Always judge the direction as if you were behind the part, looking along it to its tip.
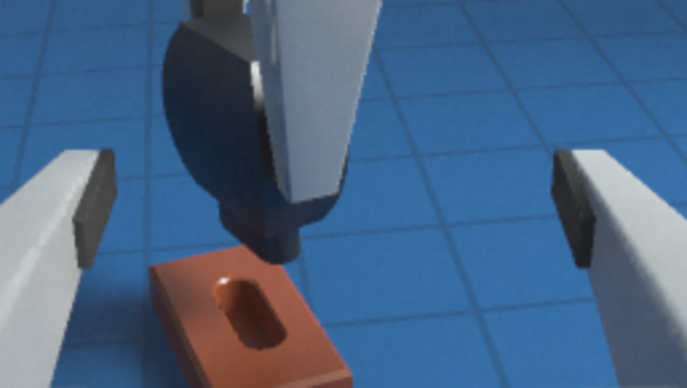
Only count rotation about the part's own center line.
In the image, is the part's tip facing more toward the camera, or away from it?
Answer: away
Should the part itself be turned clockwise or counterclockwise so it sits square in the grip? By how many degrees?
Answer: clockwise, 10 degrees
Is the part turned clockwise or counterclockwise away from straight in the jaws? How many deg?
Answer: counterclockwise, 10 degrees
